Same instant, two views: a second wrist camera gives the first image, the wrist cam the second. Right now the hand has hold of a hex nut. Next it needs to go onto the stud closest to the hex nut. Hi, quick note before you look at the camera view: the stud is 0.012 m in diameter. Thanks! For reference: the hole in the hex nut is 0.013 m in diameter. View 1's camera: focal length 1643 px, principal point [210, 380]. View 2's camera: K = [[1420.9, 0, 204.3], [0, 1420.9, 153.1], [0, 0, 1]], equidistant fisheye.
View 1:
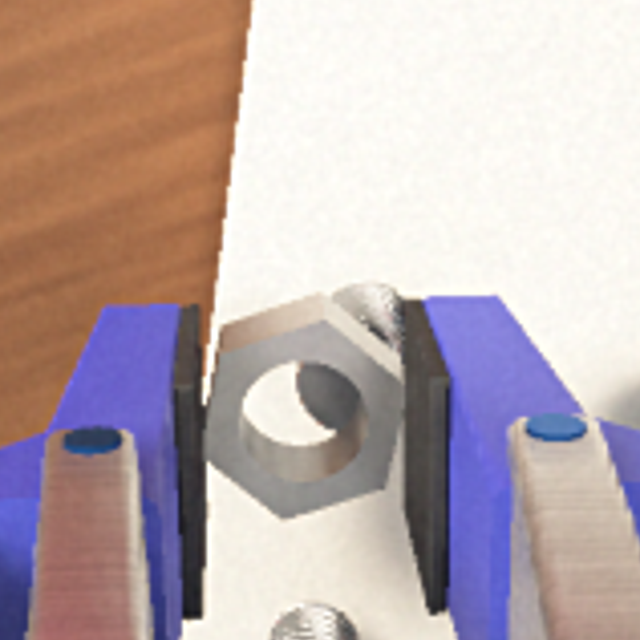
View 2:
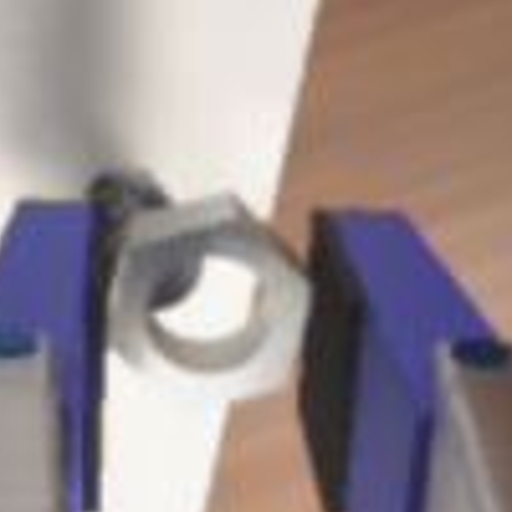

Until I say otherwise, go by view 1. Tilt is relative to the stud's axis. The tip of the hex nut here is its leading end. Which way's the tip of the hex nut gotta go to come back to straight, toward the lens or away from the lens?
Toward
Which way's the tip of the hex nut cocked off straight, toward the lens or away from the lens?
Away
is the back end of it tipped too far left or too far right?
right
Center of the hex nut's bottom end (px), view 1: [300, 388]
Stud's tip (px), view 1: [347, 386]
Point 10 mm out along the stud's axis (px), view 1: [336, 420]
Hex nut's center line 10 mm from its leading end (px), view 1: [303, 421]
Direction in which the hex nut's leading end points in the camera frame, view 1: [0.02, -0.33, 0.94]
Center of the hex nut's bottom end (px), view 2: [204, 283]
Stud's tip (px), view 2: [155, 266]
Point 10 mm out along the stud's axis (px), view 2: [174, 297]
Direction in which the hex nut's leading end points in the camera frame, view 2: [-0.05, -0.26, 0.96]
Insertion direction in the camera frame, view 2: [-0.23, -0.25, 0.94]
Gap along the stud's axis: 4 mm
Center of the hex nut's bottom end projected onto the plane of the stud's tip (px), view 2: [196, 272]
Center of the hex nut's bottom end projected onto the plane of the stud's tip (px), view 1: [304, 377]
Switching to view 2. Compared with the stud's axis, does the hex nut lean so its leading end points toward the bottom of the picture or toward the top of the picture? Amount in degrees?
Up, 0.3 deg
